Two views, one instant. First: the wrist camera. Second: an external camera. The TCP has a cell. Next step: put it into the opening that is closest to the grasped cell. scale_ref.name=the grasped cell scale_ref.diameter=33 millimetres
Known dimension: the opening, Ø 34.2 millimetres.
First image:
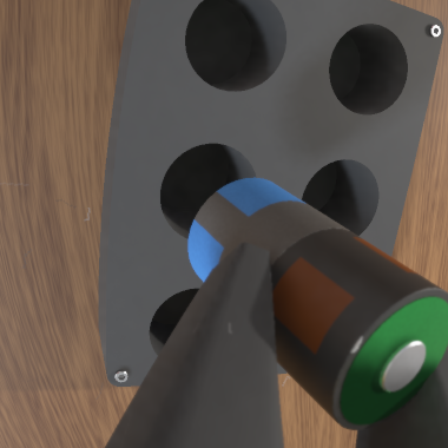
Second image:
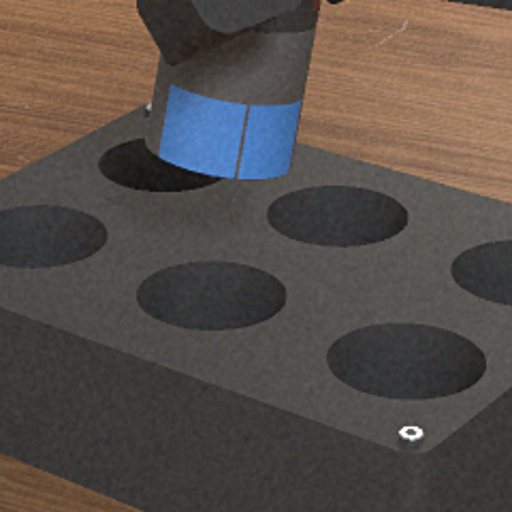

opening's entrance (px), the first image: (210, 194)
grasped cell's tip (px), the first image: (242, 234)
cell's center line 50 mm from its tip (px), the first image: (363, 334)
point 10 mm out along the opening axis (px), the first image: (218, 202)
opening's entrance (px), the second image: (211, 294)
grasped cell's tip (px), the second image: (217, 154)
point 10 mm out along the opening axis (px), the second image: (211, 254)
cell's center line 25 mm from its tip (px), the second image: (236, 47)
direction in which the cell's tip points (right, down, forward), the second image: [-0.16, 0.97, 0.17]
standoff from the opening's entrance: 35 mm
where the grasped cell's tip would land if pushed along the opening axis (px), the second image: (219, 297)
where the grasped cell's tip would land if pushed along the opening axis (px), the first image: (209, 199)
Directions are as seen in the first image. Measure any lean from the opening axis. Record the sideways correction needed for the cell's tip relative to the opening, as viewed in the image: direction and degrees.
Right, 9.5°
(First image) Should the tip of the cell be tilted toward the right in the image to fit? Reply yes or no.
yes
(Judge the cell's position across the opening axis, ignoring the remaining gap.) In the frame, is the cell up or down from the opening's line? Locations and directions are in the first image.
It's down from the line in the frame.
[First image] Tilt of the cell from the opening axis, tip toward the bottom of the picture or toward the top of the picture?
up
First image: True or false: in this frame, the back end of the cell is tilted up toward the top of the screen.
False
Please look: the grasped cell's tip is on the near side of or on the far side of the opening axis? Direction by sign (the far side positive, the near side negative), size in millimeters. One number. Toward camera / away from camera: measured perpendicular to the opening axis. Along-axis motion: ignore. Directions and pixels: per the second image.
-1
